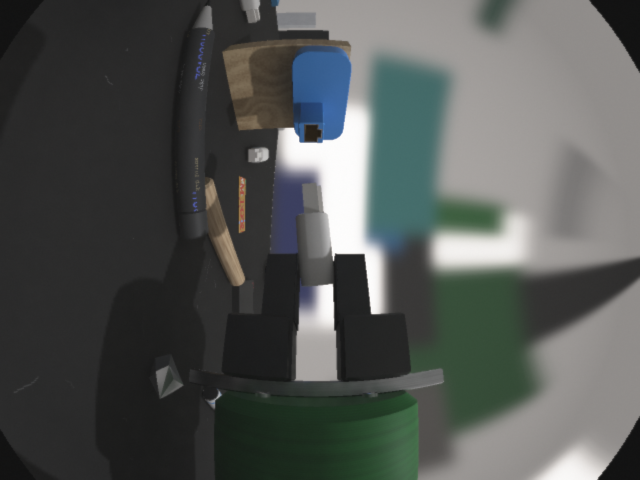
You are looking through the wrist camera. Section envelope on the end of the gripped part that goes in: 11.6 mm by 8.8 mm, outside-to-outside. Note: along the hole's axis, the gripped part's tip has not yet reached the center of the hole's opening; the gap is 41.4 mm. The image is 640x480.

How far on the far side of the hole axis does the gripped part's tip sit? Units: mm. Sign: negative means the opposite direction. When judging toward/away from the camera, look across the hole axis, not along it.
4
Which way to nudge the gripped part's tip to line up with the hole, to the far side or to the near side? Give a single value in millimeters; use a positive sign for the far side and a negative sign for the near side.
-4
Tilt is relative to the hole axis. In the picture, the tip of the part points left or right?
left
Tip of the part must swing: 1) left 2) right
2
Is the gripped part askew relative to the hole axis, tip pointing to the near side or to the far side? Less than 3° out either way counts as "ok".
Near side
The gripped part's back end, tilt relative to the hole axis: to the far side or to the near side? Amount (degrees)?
15° to the far side
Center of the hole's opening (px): [311, 133]
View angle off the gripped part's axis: 63°
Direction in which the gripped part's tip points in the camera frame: [-0.09, -0.97, 0.22]
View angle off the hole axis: 34°
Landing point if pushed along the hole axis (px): [311, 138]
